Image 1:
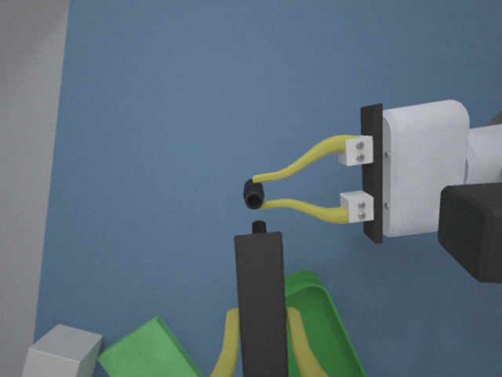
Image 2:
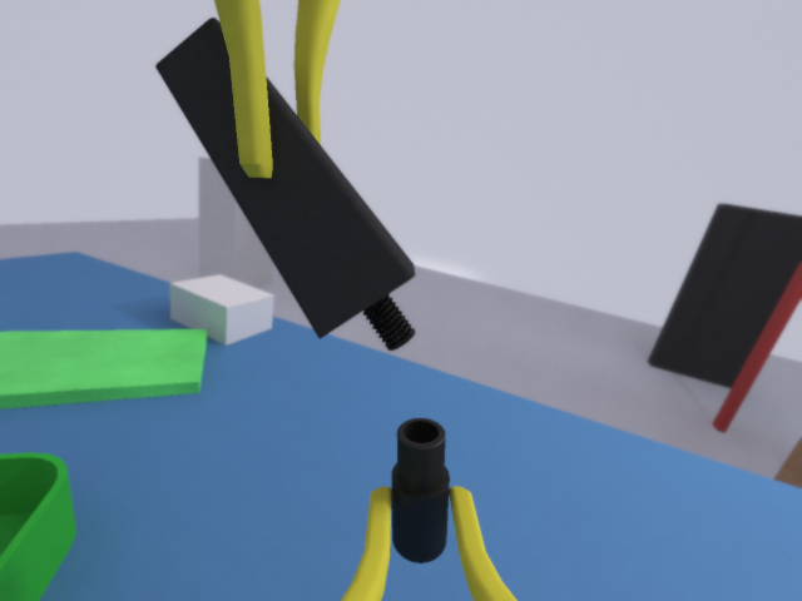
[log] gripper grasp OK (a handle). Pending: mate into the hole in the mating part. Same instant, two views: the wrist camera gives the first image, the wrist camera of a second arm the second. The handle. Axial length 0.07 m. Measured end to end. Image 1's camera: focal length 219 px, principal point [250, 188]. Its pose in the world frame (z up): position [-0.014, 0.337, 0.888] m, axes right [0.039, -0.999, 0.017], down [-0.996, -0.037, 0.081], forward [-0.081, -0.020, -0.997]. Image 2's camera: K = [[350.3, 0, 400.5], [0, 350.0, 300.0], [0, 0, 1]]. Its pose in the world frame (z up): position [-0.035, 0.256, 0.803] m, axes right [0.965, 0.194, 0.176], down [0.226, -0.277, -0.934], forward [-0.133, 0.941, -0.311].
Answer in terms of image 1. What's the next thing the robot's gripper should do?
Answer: Swing the handle's rear end 34° towards the camera, pivoting on its tip. Shift the handle 1.7 mm left and 4.8 mm towards the camera. Then guide it straight in.
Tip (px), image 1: [258, 223]
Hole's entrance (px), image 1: [254, 201]
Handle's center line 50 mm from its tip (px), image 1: [264, 330]
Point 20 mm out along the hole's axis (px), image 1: [254, 212]
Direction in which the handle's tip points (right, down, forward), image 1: [-0.02, -0.76, 0.65]
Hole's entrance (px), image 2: [421, 431]
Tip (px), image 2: [402, 341]
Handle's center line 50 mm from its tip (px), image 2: [268, 150]
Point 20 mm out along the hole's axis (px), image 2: [422, 360]
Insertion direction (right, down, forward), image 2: [0.00, 0.96, 0.28]
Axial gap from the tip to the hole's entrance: 25.5 mm
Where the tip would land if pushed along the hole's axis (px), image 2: [402, 435]
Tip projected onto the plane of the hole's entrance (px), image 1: [257, 207]

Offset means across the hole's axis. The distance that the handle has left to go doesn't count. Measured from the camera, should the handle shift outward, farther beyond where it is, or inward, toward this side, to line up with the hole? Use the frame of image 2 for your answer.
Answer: Outward

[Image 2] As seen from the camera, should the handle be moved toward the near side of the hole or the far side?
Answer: far

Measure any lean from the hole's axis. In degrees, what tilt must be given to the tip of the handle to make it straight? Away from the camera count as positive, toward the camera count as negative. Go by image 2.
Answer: +3°

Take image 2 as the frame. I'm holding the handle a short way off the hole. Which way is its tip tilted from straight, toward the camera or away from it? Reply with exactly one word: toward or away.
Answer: toward
